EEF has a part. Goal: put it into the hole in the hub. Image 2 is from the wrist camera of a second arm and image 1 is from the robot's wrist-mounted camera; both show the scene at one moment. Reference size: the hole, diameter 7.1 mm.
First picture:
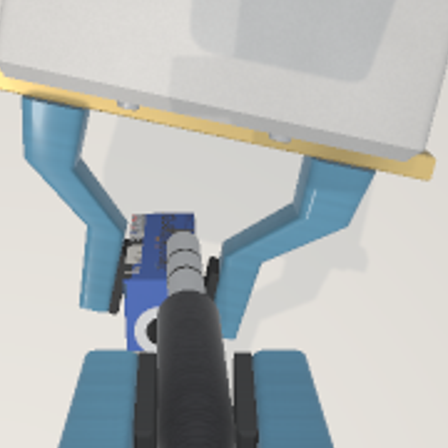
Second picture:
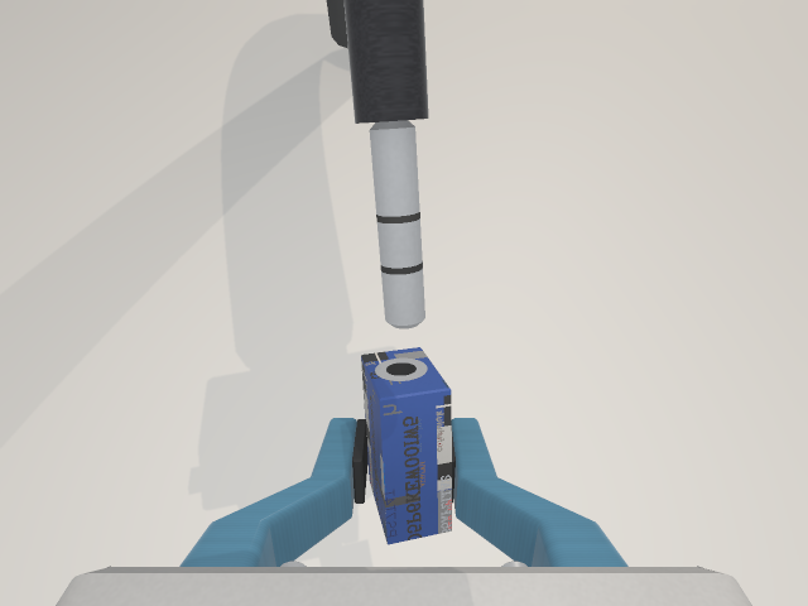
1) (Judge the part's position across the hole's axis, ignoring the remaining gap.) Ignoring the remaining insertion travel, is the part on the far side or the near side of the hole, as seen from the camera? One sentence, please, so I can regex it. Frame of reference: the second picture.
It is on the near side.

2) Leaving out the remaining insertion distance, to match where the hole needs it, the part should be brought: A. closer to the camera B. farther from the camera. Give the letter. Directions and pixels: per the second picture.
B
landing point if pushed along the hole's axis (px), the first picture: (184, 198)
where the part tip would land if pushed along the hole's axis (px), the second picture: (410, 449)
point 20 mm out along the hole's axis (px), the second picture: (397, 286)
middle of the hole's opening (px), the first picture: (162, 331)
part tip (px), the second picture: (405, 323)

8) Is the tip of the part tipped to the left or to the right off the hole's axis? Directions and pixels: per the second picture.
right

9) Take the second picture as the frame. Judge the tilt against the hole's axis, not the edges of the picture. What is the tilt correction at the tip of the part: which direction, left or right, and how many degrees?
Left, 2°
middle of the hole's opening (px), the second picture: (401, 369)
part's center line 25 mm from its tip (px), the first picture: (187, 304)

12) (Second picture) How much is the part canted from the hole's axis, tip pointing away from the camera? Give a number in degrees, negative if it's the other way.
+2
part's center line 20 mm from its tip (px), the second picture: (396, 194)

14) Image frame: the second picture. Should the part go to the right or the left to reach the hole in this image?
The left

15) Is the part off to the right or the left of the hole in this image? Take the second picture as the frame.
The right
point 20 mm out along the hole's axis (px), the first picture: (159, 381)
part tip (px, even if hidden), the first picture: (183, 245)
